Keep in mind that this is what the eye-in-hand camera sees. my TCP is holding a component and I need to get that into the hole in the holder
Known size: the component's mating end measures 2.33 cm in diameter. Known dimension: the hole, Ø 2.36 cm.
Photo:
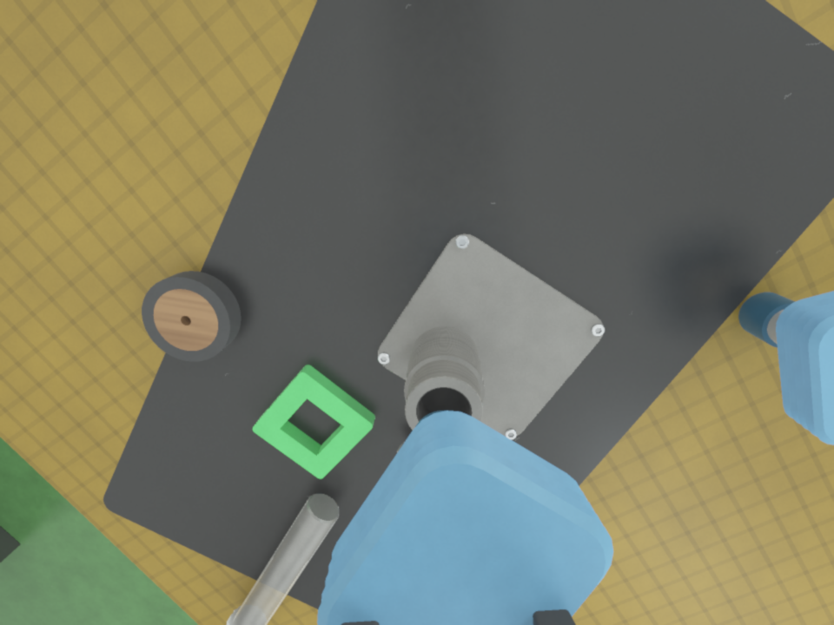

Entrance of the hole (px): [443, 412]
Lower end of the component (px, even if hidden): [443, 438]
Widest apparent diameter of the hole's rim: 53 px
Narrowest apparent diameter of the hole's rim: 46 px
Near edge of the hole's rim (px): [444, 388]
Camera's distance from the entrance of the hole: 20.7 cm
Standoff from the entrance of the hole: 32 mm
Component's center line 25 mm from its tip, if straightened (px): [442, 484]
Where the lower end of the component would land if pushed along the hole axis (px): [443, 396]

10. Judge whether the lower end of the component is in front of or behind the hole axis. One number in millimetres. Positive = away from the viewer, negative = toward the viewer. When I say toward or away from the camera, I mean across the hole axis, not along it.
-8

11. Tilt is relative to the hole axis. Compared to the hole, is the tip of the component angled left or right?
Left.

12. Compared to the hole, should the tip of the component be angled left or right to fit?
Right.

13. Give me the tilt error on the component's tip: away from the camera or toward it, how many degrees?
Away from the camera, 8°

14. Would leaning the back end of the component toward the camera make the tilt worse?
Yes
